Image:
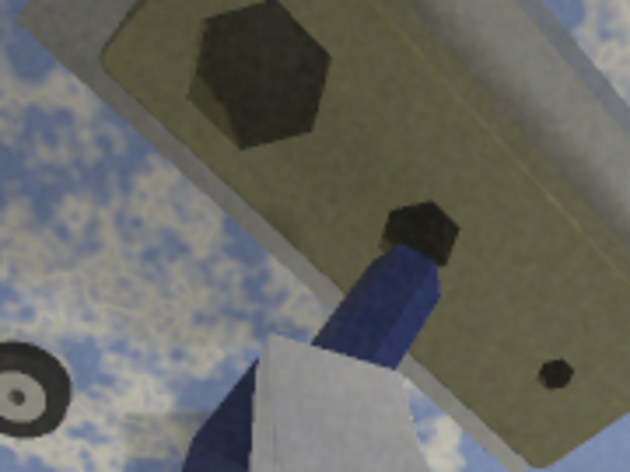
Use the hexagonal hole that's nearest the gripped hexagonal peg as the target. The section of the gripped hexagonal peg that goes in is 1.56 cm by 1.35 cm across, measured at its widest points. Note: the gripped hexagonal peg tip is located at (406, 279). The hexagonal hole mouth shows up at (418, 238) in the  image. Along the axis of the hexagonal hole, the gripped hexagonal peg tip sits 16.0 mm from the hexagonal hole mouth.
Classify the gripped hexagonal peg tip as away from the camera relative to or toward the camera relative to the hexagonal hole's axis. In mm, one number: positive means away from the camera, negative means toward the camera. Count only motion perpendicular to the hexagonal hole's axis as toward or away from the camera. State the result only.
1.1
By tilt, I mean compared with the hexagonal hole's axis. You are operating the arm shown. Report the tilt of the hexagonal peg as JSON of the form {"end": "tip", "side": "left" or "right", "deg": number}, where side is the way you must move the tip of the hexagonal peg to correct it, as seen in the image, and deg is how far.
{"end": "tip", "side": "left", "deg": 20}
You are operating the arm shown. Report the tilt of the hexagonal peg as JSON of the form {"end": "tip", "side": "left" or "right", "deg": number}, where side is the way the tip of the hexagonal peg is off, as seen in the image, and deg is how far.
{"end": "tip", "side": "right", "deg": 20}
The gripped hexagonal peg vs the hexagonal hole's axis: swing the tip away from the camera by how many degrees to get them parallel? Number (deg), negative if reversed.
0
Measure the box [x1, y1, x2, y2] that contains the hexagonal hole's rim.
[379, 201, 458, 273]
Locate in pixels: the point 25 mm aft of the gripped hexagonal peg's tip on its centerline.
(363, 342)
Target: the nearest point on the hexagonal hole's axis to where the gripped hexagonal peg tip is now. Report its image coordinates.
(421, 272)
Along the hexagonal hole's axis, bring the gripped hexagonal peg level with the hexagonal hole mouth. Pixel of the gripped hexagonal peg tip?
(403, 244)
